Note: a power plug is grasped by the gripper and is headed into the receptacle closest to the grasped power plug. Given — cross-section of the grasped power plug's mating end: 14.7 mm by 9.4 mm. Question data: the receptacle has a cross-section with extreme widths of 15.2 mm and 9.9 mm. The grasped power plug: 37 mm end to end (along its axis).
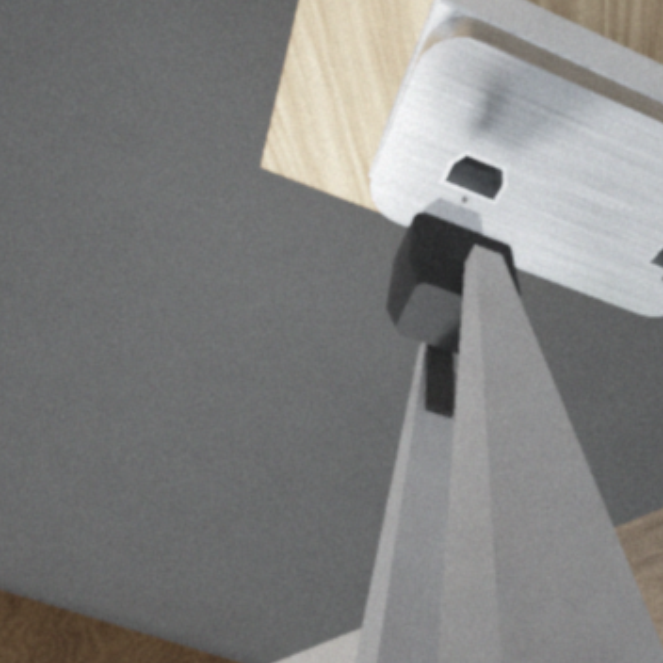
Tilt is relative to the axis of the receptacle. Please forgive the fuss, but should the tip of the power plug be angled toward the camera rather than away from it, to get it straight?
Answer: Yes
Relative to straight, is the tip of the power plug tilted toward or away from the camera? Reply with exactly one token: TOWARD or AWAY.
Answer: AWAY
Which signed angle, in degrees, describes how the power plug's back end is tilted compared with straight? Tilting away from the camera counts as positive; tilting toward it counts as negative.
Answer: -6°
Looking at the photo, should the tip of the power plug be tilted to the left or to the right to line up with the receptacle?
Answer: To the right.
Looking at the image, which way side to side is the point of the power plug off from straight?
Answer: Left
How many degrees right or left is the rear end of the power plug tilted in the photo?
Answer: 3° right.
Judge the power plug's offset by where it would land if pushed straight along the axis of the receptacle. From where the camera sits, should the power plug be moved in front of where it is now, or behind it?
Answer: behind
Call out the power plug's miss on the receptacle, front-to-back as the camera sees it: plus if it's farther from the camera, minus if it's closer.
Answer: -2 mm
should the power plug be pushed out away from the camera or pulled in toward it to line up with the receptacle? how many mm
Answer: pushed out away from the camera, 2 mm
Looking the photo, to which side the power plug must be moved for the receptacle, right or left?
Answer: Right
